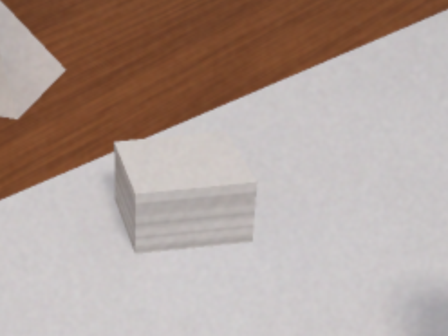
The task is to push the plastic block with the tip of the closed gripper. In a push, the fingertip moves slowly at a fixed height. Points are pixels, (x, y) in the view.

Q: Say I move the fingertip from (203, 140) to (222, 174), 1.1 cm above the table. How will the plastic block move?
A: It slides, and turns clockwise by about 15° (seen from above).
